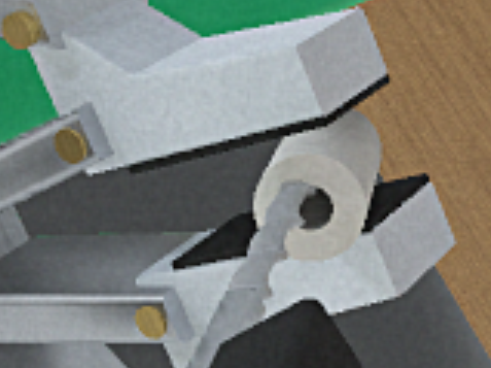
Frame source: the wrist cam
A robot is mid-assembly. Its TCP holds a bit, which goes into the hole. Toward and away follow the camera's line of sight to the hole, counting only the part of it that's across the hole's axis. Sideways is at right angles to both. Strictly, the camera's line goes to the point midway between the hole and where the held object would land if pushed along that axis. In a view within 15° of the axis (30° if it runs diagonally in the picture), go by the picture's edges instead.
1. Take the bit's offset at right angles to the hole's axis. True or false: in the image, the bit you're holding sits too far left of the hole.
True
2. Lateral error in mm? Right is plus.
-1.9 mm
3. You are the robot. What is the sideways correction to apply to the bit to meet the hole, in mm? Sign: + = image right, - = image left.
+1.9 mm
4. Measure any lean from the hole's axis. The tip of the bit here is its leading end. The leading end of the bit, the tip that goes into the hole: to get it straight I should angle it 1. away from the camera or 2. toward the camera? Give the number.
1
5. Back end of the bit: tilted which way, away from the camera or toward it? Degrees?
Away from the camera, 2.3°
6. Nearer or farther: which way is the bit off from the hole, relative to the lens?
Nearer
